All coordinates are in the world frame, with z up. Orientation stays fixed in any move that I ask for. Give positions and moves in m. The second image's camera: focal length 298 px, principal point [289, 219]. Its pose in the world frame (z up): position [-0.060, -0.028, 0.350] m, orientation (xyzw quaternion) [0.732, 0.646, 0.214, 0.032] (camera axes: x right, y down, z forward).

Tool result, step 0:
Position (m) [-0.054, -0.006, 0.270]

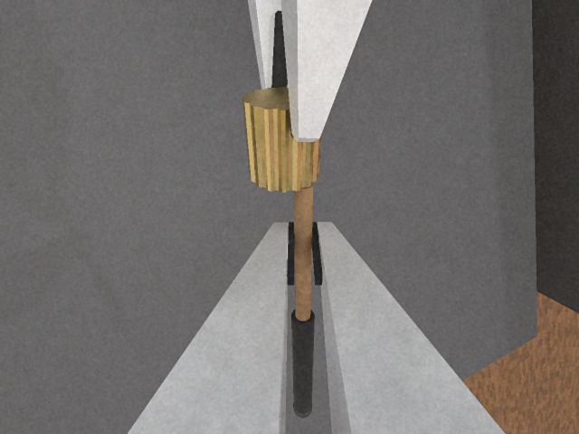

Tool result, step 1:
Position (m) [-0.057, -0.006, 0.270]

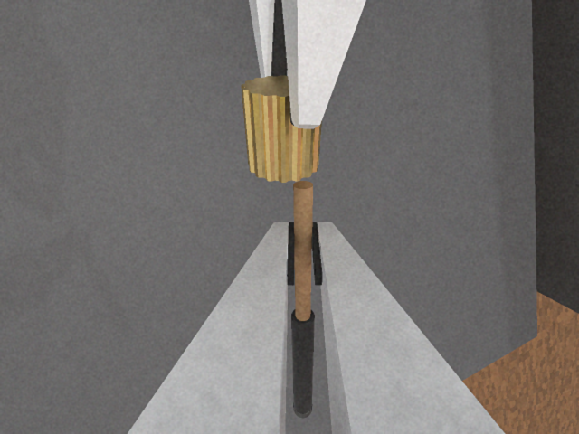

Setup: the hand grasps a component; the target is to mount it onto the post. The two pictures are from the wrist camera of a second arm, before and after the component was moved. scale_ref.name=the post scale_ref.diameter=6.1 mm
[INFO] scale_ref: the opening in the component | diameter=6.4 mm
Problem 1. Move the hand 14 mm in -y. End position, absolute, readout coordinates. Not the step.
[-0.057, -0.020, 0.270]
